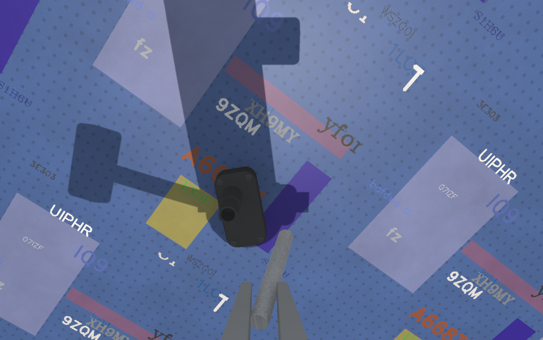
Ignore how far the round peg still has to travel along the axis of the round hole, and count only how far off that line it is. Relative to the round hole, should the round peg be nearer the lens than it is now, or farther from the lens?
Farther

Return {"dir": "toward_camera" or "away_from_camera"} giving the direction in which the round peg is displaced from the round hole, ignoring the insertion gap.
{"dir": "toward_camera"}

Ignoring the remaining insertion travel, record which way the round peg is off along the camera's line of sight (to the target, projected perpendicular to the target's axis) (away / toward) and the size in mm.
Toward, 10 mm

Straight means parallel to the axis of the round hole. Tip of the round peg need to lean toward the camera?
No

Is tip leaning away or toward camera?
toward

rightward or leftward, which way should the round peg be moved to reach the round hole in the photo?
leftward

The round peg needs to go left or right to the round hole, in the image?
Left

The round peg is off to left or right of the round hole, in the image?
Right

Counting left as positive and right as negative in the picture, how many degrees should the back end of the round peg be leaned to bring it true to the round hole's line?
-12°

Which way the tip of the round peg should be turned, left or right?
It should be turned to the left.
